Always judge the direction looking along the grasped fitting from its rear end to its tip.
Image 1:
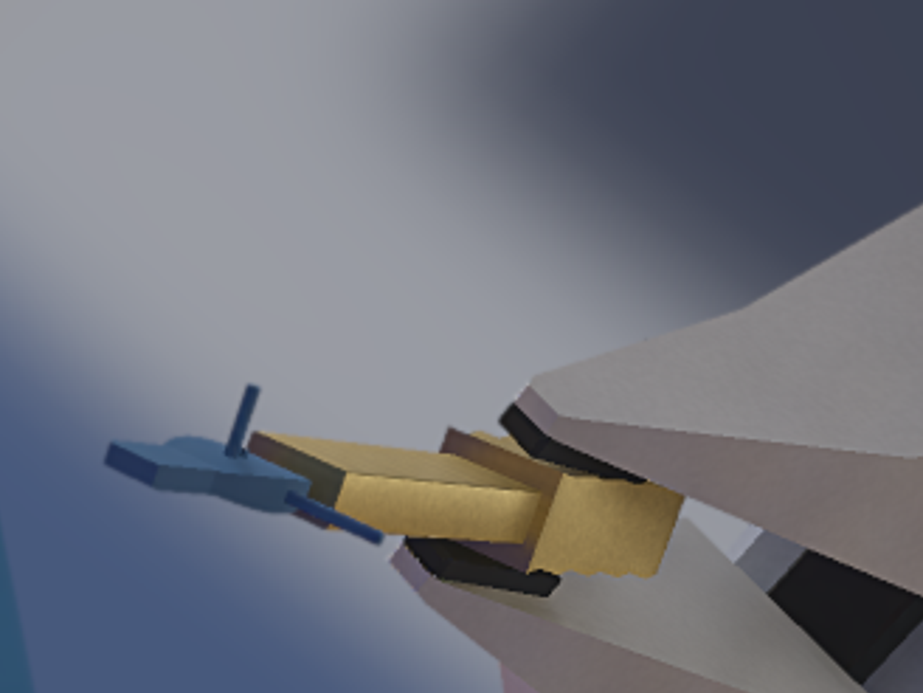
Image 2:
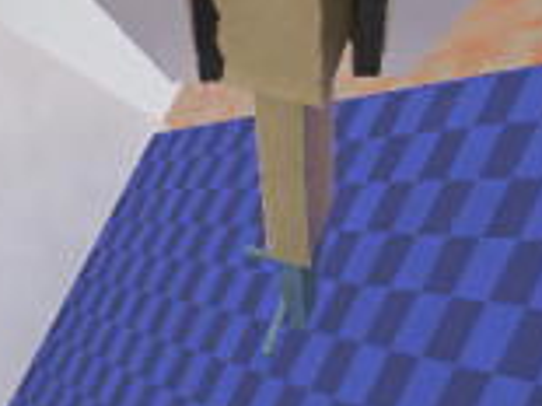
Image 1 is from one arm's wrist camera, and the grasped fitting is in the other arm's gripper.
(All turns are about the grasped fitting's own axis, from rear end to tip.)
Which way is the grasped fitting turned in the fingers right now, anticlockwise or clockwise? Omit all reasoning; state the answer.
clockwise

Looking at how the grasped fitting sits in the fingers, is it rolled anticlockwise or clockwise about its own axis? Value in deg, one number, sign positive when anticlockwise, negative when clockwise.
-20
